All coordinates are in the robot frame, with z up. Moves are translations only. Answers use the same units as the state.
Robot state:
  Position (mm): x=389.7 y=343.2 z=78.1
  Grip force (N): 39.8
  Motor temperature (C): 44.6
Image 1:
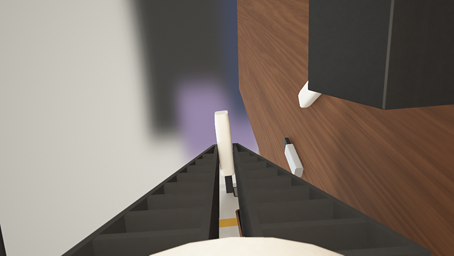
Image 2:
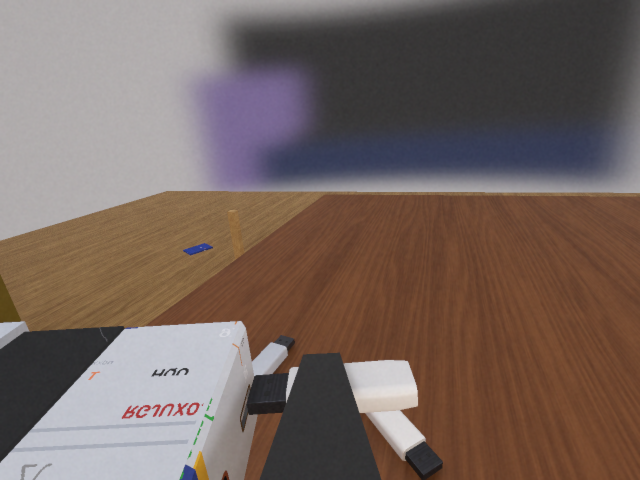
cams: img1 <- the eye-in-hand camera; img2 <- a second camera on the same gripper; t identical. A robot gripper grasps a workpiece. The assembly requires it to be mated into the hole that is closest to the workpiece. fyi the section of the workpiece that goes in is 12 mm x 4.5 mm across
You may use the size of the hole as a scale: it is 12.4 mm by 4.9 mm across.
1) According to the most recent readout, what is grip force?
39.8 N
